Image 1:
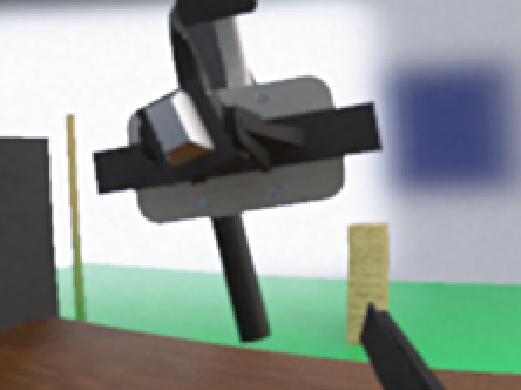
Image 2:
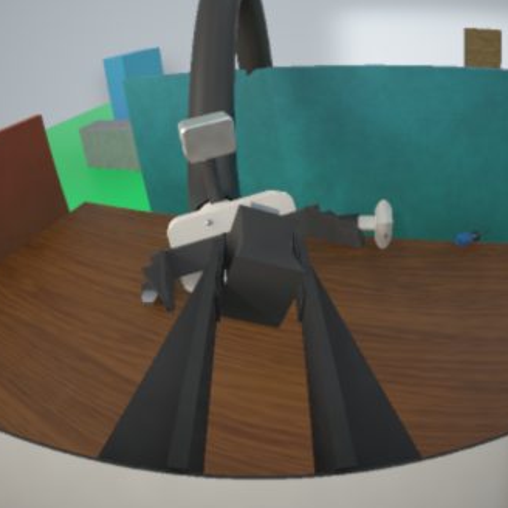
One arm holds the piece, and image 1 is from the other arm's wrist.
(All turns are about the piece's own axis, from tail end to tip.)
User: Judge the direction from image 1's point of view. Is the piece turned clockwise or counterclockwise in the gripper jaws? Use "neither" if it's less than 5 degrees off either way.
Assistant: Counterclockwise

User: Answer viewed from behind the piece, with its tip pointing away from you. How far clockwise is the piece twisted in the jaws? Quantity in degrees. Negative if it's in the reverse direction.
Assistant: 16.6

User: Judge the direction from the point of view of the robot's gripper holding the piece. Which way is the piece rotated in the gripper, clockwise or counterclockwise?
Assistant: Clockwise

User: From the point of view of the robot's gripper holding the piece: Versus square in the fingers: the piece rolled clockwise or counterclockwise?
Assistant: Clockwise
